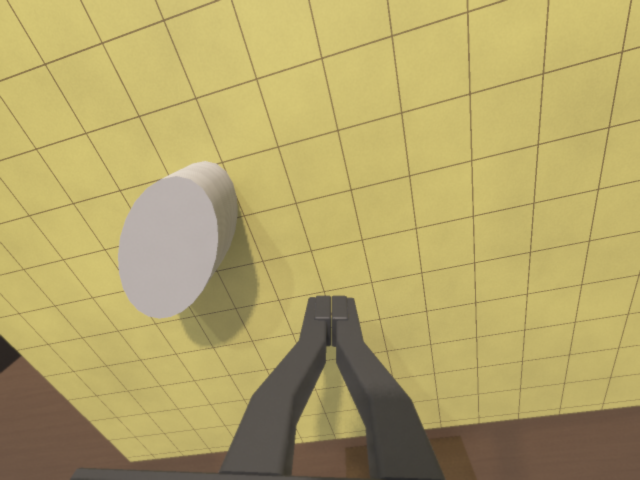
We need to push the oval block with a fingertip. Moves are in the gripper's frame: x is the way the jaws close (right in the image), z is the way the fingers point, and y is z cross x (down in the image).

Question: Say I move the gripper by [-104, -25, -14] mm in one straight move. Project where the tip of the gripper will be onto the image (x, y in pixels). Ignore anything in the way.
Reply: [87, 283]

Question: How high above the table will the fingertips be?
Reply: 31 mm

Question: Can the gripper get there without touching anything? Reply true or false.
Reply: false

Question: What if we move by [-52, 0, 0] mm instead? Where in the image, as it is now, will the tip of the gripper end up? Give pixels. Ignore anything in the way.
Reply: [228, 307]

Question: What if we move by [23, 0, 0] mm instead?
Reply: [378, 310]

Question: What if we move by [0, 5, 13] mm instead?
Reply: [331, 301]

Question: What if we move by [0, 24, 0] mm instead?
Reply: [331, 344]
